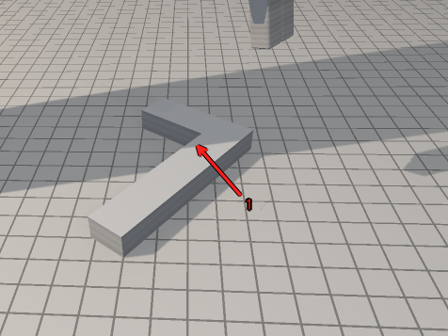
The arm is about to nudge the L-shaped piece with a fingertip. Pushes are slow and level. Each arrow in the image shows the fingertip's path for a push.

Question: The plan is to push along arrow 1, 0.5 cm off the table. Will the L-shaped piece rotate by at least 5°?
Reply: Yes.
